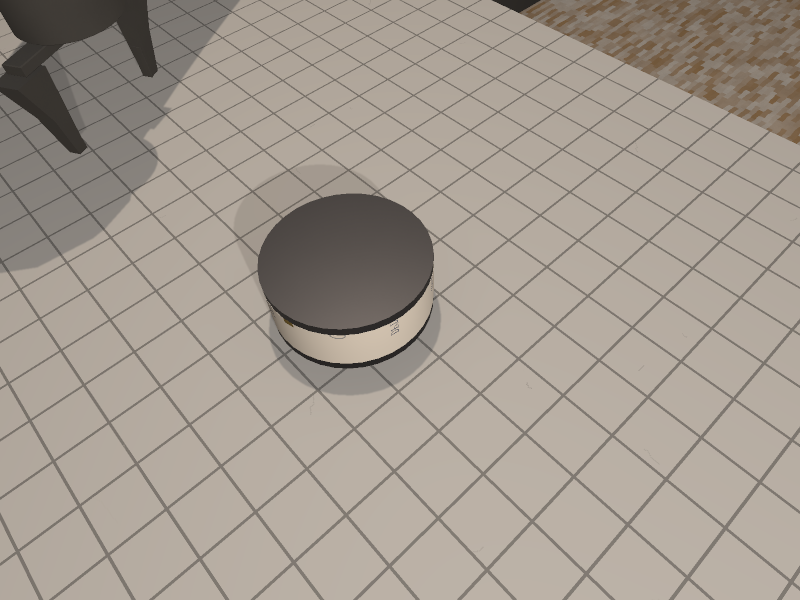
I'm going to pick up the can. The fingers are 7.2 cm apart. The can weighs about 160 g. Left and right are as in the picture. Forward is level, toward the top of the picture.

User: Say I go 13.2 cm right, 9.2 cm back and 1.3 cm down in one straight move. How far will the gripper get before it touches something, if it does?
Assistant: About 14.2 cm
